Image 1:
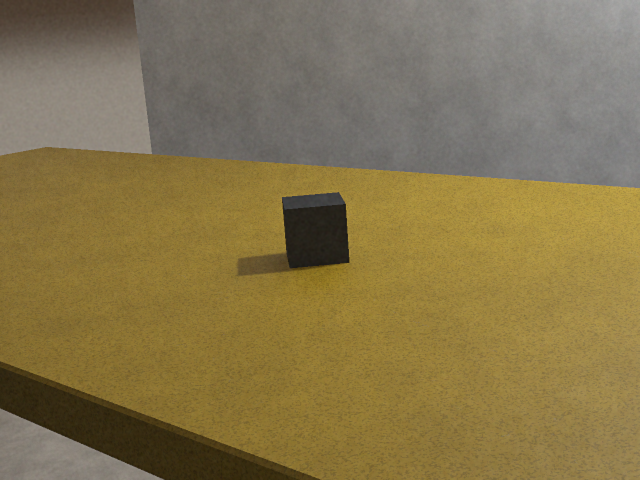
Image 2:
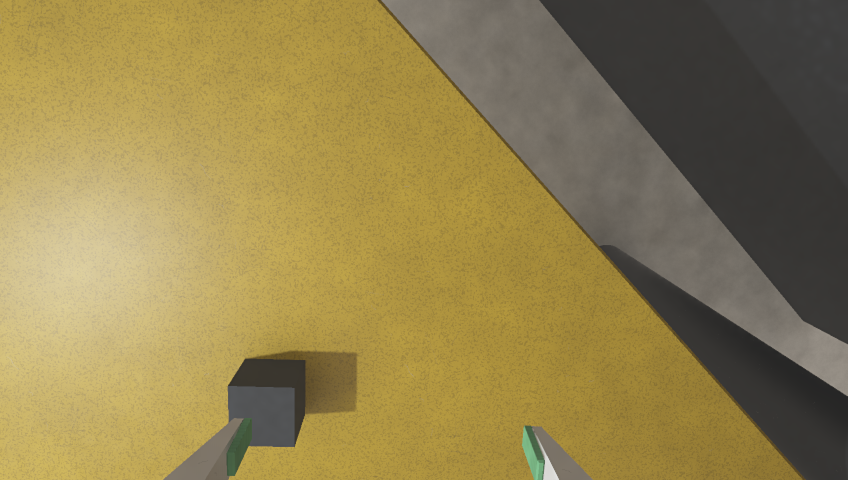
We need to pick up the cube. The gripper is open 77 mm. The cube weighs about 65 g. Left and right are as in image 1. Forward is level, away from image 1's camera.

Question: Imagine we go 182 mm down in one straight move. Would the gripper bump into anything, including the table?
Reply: No
